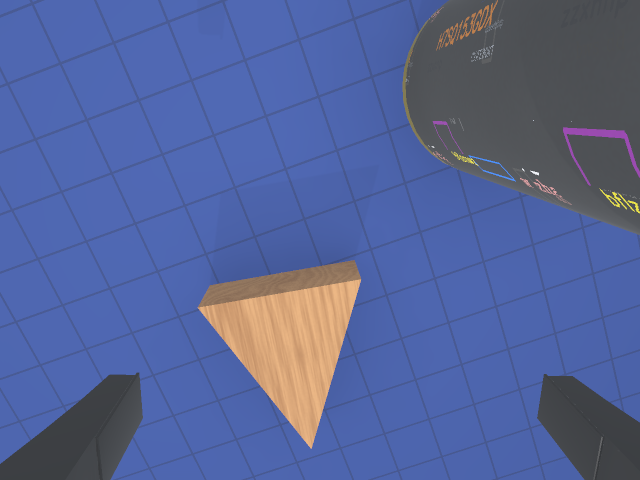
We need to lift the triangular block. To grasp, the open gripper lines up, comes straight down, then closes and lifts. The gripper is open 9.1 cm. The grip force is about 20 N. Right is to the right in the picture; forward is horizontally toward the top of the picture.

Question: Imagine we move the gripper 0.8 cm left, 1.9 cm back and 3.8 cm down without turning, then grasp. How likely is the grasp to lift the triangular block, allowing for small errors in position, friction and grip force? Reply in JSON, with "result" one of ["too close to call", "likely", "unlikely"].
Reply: {"result": "likely"}
